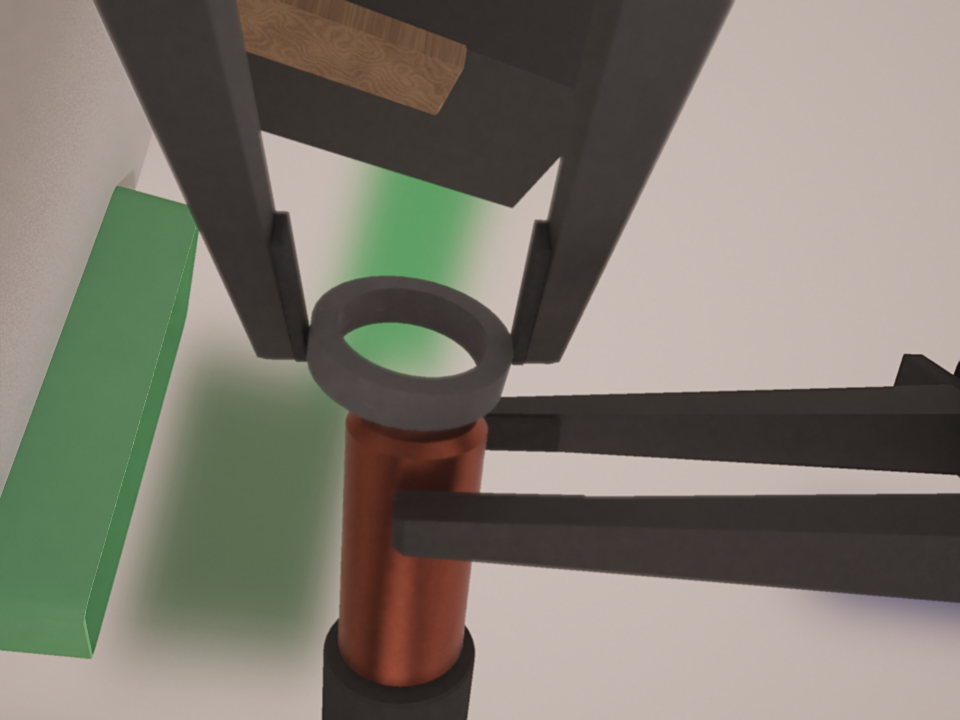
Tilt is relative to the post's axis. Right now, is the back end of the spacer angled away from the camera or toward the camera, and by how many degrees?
Toward the camera, 12.3 degrees

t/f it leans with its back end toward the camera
true

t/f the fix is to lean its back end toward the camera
false

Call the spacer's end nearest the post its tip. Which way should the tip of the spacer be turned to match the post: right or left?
Right

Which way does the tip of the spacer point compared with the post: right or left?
Left

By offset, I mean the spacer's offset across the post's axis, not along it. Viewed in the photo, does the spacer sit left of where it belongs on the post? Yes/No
Yes

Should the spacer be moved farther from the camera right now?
No

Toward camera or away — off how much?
7.9 mm away from the camera.
